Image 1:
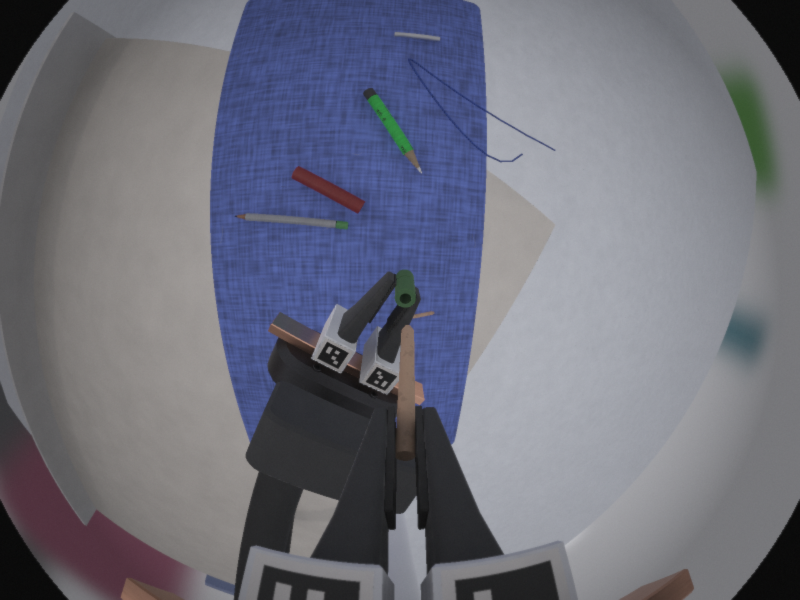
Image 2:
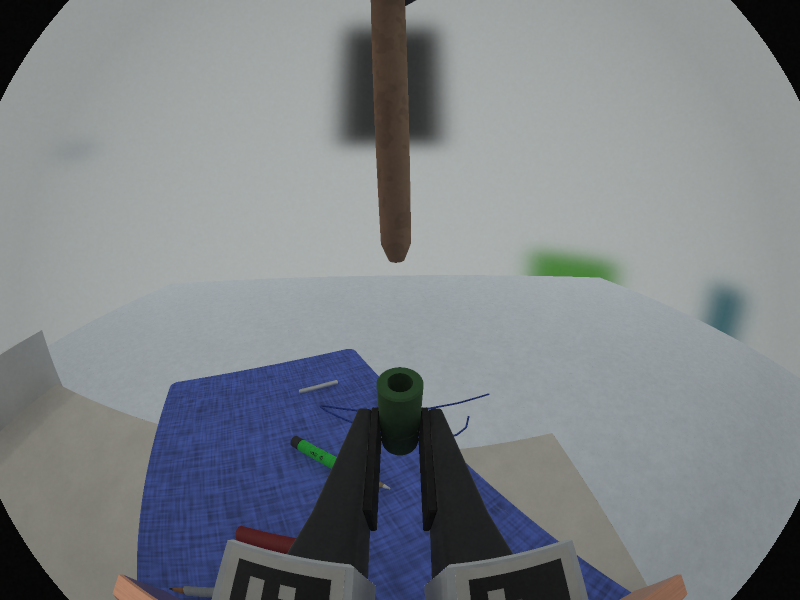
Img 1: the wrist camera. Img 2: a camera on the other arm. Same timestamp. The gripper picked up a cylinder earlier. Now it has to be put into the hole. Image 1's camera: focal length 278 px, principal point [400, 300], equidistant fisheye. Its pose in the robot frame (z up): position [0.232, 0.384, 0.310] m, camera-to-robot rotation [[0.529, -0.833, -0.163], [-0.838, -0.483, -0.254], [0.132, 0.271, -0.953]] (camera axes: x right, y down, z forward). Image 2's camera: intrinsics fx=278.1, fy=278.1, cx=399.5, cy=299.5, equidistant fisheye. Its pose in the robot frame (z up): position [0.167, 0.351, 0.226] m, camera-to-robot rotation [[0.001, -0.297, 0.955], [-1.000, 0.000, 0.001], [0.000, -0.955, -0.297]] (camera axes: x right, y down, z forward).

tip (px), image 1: [407, 327]
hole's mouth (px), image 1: [405, 298]
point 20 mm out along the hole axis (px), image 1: [406, 323]
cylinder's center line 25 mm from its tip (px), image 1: [406, 375]
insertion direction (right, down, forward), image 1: [0.00, -0.47, 0.88]
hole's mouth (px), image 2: [399, 382]
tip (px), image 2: [396, 259]
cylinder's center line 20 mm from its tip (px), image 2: [391, 122]
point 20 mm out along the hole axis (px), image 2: [399, 295]
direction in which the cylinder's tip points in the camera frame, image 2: [0.03, 0.84, 0.53]
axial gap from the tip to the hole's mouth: 26 mm
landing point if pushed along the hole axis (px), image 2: [397, 376]
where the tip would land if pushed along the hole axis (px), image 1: [406, 295]

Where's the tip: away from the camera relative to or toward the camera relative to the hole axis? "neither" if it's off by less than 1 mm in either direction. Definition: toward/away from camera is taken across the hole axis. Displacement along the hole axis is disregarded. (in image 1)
toward

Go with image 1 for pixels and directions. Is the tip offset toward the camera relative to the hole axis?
yes

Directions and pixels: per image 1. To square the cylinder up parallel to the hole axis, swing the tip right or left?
left

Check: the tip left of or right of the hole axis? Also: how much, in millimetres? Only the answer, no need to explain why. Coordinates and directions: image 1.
0 mm

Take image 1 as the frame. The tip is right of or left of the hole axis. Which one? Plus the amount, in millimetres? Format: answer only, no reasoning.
0 mm

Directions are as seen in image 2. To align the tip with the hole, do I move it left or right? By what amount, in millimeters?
1 mm right
